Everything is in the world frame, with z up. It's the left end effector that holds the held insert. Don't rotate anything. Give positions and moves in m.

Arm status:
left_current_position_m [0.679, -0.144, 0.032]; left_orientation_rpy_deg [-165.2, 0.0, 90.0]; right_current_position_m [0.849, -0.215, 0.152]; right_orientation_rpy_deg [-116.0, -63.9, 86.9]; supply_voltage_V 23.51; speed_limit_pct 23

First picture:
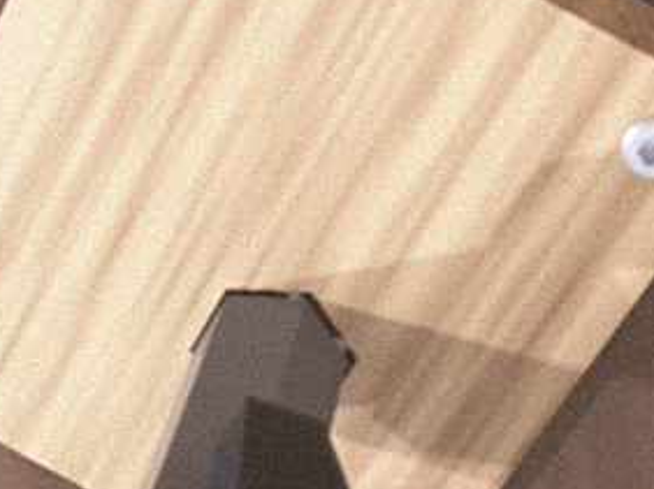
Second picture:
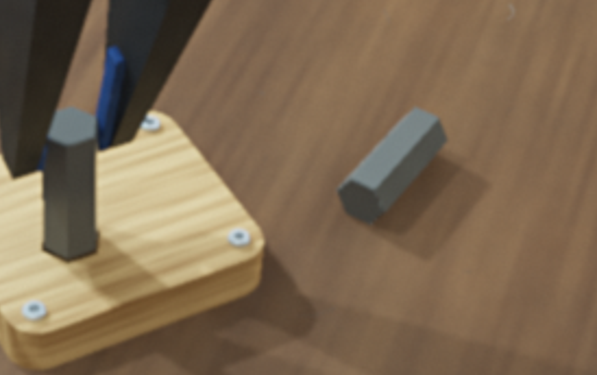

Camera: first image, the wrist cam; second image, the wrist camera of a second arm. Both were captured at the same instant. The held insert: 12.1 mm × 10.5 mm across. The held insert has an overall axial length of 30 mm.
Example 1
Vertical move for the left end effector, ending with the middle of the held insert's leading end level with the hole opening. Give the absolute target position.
[0.679, -0.144, 0.032]

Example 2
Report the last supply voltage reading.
23.51 V
